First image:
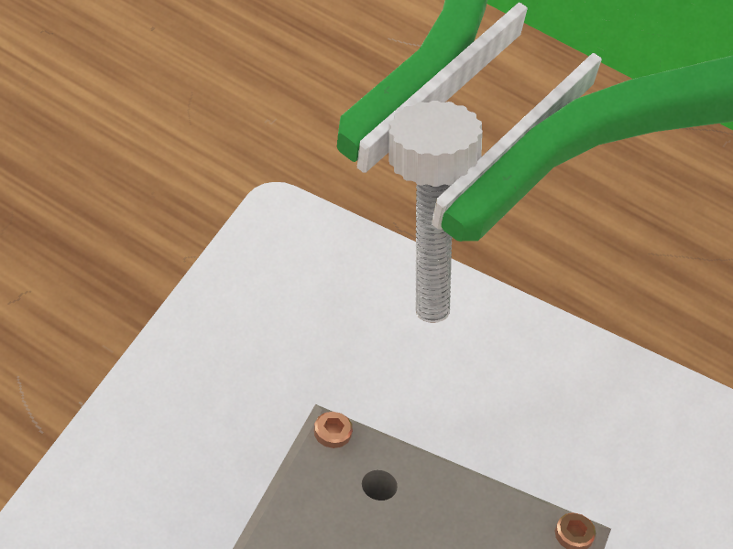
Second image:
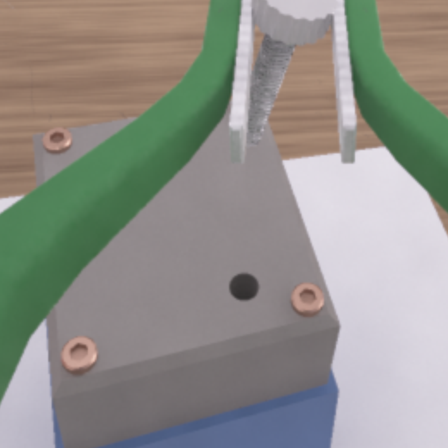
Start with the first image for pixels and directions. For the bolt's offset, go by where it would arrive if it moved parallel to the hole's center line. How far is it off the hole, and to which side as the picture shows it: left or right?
1 mm to the right
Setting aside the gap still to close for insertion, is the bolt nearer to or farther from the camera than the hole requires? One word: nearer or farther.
nearer
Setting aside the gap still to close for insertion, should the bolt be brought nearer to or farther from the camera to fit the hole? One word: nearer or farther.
farther
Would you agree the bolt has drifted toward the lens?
Yes
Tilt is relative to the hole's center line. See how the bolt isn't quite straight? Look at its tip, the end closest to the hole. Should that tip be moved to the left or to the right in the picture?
Left
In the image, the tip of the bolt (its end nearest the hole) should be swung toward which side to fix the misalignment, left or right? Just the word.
left
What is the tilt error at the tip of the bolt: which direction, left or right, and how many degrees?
Right, 10°
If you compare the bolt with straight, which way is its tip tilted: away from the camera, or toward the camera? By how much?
Toward the camera, 5 degrees
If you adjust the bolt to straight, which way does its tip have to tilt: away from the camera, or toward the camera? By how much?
Away from the camera, 5 degrees
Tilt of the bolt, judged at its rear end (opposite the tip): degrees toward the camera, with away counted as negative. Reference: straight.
-5°
